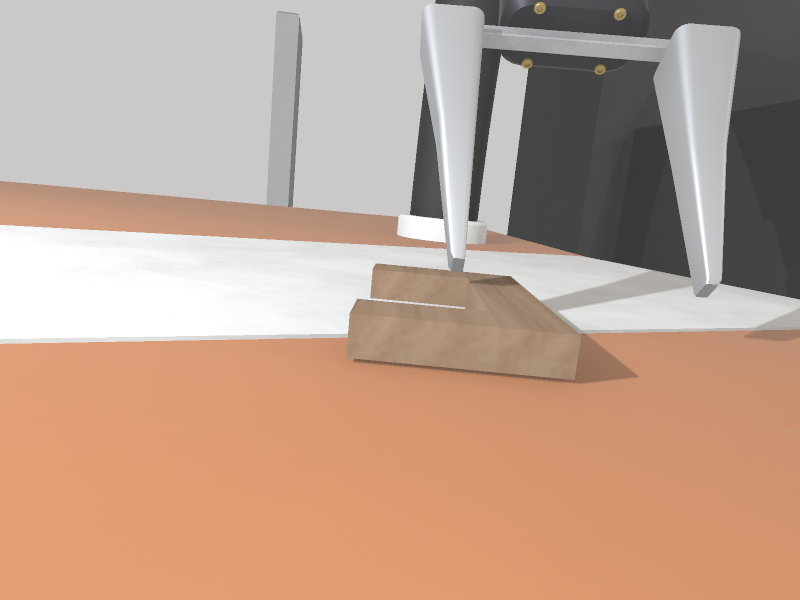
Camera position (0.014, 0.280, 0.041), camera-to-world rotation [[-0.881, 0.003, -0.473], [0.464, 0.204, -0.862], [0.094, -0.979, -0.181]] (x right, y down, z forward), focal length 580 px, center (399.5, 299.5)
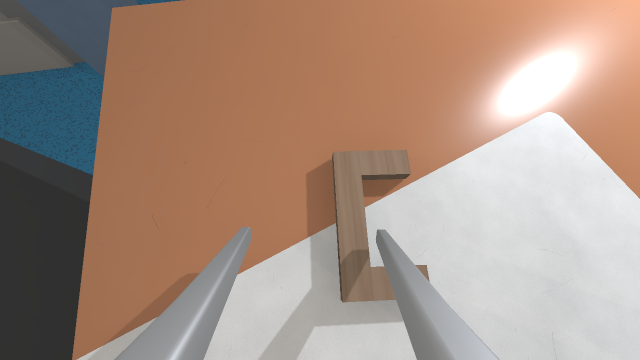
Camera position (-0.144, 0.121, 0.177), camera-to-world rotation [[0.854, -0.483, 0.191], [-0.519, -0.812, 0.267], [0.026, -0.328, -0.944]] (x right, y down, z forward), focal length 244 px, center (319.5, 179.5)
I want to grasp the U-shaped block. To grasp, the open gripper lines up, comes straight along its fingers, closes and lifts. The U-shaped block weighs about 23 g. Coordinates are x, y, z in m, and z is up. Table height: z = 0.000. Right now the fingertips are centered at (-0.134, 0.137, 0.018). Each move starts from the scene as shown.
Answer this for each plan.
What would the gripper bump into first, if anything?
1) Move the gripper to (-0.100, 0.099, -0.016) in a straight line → The U-shaped block
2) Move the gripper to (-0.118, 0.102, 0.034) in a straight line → Nothing
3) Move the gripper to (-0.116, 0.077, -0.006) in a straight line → The U-shaped block
